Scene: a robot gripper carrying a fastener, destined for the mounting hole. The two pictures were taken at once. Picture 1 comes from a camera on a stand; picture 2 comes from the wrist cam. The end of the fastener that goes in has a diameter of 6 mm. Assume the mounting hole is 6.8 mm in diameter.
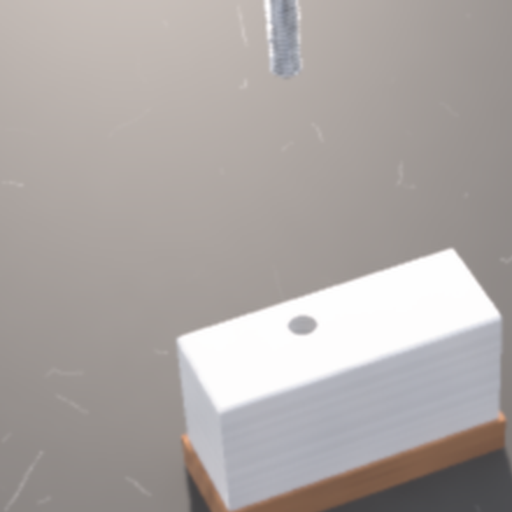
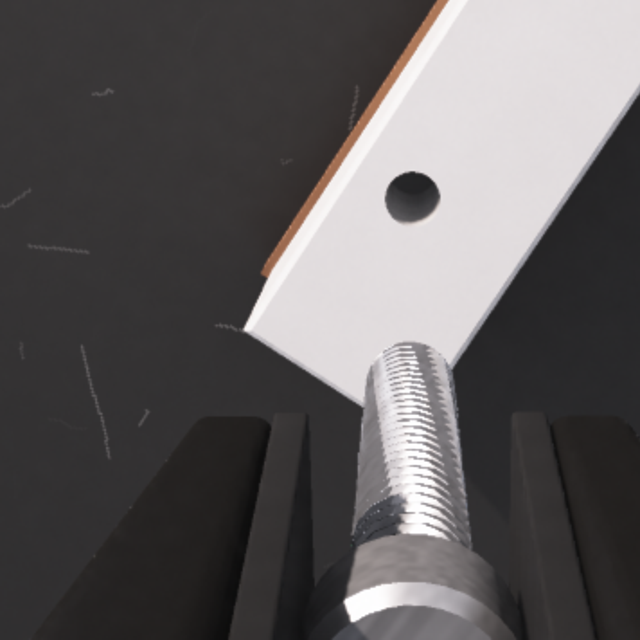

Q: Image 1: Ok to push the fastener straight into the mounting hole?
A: Yes. It's lined up and straight, so push it straight in.
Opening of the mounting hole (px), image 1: (302, 325)
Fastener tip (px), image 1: (286, 68)
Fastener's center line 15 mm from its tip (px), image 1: (282, 3)
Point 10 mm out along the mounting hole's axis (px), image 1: (300, 290)
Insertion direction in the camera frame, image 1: [0.01, 0.65, 0.76]
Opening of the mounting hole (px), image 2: (412, 199)
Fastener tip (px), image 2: (409, 382)
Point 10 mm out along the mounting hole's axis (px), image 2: (412, 215)
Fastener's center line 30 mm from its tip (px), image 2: (411, 613)
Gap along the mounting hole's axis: 67.0 mm
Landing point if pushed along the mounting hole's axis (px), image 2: (411, 200)
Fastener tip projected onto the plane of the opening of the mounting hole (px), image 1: (301, 325)
